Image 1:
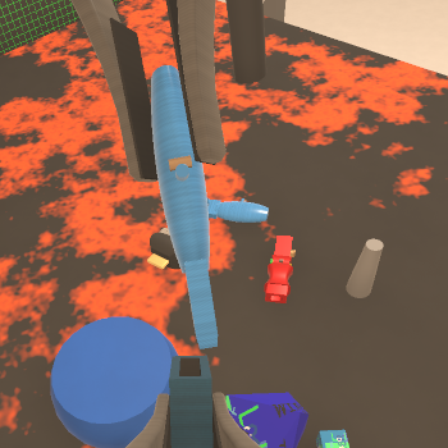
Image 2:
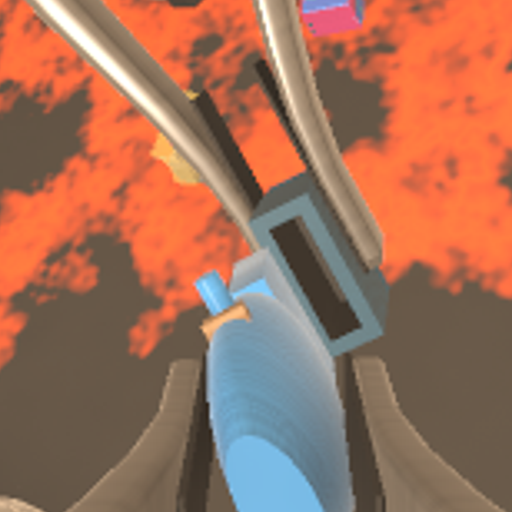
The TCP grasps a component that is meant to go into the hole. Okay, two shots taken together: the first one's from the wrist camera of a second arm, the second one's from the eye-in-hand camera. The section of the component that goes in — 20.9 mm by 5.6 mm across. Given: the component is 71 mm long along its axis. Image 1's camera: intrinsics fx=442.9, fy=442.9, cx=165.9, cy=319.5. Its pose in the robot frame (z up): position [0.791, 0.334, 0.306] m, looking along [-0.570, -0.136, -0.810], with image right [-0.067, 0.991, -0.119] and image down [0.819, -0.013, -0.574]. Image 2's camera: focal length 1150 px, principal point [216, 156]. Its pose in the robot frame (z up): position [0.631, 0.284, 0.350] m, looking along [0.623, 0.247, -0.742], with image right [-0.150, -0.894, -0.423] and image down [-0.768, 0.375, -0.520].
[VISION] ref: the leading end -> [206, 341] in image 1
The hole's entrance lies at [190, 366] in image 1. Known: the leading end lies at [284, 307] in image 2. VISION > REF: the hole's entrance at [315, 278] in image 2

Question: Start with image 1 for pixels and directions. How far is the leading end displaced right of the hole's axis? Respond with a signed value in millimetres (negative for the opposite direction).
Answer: 5

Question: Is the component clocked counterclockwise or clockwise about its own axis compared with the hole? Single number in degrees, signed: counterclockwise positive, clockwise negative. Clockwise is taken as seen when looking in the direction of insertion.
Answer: 1

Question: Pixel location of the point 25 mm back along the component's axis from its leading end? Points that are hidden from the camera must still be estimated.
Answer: [192, 253]

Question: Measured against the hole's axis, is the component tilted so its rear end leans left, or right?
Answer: left

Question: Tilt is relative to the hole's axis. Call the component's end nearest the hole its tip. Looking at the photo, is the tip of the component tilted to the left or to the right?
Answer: To the right.

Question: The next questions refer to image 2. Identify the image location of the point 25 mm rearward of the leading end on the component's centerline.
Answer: [283, 356]

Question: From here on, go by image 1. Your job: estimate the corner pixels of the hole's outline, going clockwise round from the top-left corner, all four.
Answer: [180, 357], [199, 357], [201, 375], [179, 376]

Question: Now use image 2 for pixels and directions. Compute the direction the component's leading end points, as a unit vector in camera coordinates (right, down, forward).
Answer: [0.07, -0.14, 0.99]

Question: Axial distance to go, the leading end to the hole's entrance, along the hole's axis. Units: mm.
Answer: 7 mm

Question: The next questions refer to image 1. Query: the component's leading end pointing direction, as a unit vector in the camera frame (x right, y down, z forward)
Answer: [0.17, 0.98, 0.13]

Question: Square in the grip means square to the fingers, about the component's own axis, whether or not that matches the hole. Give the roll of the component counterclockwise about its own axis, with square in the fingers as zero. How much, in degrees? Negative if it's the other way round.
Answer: 28

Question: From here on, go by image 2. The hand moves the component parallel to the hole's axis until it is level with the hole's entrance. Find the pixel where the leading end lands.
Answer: [289, 293]

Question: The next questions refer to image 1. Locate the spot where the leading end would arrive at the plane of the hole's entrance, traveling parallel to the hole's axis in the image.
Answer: [207, 365]

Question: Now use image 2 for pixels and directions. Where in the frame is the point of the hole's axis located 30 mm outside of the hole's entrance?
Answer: [294, 344]

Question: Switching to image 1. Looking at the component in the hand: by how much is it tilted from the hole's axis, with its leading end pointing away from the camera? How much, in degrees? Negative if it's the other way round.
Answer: 0

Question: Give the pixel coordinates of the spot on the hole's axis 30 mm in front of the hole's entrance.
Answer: [187, 260]

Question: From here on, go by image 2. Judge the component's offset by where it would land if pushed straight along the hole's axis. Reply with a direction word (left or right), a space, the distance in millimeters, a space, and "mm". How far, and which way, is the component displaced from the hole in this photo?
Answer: left 3 mm

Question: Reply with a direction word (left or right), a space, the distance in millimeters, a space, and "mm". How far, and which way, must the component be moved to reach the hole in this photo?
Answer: right 3 mm

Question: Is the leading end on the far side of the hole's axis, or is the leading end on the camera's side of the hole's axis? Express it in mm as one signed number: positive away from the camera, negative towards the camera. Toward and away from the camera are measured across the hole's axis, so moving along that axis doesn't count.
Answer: 4

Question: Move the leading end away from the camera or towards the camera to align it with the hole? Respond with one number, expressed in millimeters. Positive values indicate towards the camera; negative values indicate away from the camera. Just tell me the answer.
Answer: 4
